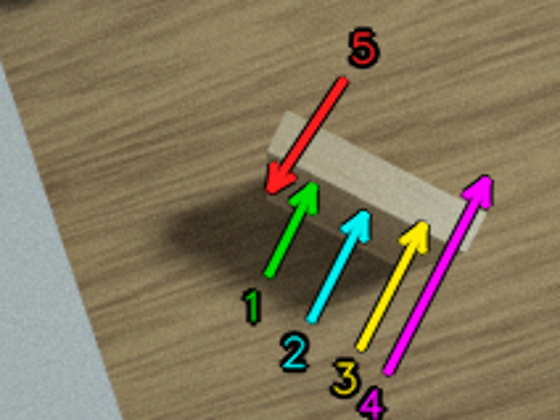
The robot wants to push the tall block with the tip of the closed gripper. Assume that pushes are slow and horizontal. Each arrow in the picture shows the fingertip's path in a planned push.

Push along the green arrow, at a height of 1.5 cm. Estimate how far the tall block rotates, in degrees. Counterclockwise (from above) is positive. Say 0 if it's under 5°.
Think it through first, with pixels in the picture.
The push goes from [269, 274] to [312, 187].
In the picture, it goes mostly up.
The center of mass is at [358, 205]. Projected to the push's height, it's at [348, 218].
The push's line passes left of the center of mass.
Pushing up, left of the center of mass, turns it clockwise.
Answer: -20
